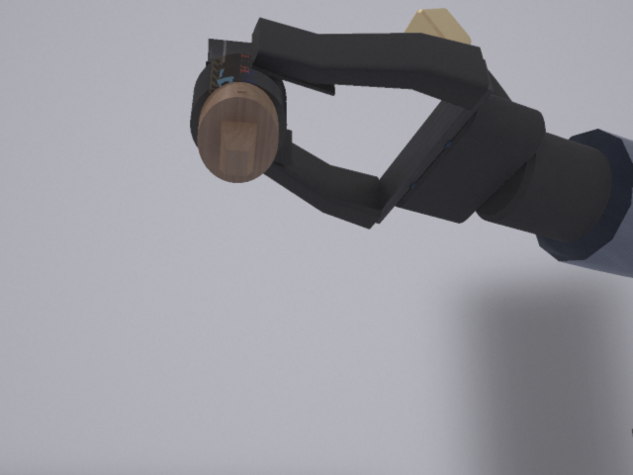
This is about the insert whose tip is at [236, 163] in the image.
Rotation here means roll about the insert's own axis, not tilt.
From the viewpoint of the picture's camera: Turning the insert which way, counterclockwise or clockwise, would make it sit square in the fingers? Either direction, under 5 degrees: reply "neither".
Clockwise
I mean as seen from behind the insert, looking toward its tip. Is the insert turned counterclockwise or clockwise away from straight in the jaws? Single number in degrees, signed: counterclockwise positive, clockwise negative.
-15
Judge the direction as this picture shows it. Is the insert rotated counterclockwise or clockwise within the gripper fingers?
Counterclockwise
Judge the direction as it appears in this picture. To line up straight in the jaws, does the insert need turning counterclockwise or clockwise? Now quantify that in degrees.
Clockwise, 15 degrees
